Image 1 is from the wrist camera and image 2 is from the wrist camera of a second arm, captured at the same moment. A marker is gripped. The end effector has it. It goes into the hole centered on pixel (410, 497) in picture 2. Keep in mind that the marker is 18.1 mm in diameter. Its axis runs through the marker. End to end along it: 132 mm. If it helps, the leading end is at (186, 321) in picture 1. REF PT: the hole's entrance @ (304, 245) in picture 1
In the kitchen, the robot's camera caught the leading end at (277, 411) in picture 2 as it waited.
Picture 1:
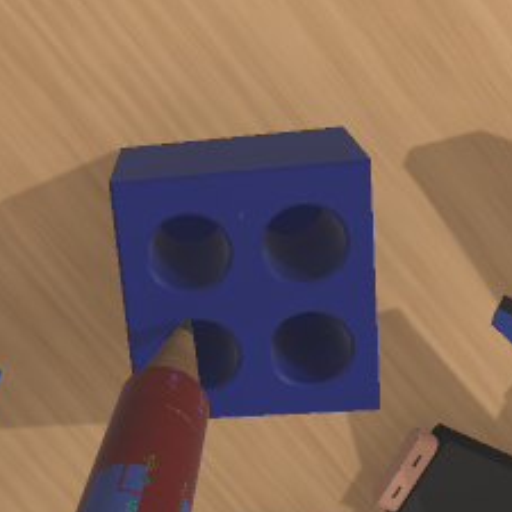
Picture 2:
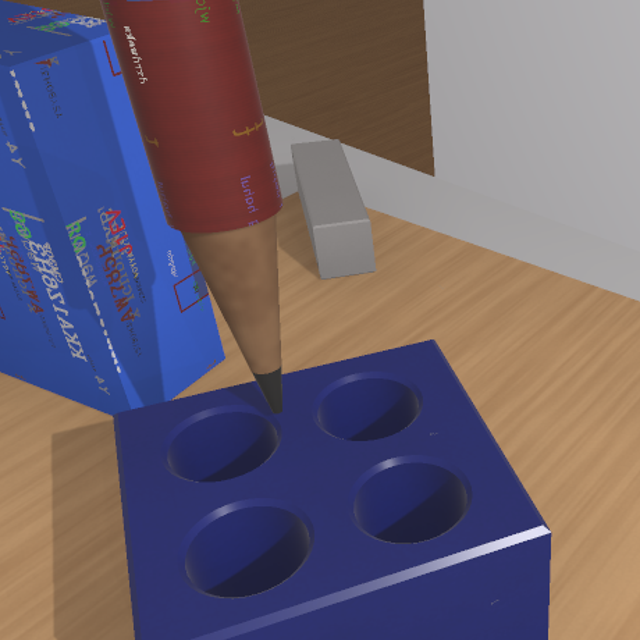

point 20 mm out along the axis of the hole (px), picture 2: (400, 405)

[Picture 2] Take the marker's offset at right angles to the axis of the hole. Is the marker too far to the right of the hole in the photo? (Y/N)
N

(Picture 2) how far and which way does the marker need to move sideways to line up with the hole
19.9 mm right

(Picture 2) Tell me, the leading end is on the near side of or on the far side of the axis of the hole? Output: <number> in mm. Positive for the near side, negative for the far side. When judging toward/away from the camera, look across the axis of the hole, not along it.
-26.4

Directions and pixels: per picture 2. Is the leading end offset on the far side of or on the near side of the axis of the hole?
far side
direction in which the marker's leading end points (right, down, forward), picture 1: [0.22, -0.30, 0.93]
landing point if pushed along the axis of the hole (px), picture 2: (279, 420)
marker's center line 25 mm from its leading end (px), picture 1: (173, 372)
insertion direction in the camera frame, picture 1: [0.12, -0.28, 0.95]

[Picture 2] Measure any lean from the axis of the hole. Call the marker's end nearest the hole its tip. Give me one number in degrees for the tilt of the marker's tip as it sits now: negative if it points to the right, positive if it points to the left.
-2°
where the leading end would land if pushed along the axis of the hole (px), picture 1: (187, 317)
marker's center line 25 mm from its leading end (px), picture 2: (246, 289)
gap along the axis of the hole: 2.3 mm

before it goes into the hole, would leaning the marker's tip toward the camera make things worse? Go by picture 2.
yes

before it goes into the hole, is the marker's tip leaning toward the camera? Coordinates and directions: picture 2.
yes

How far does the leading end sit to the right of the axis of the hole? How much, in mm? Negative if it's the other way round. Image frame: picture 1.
-29.7

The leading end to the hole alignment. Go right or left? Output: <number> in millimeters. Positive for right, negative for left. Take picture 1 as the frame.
29.7

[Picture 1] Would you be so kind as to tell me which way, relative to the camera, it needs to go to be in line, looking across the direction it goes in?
Toward the camera
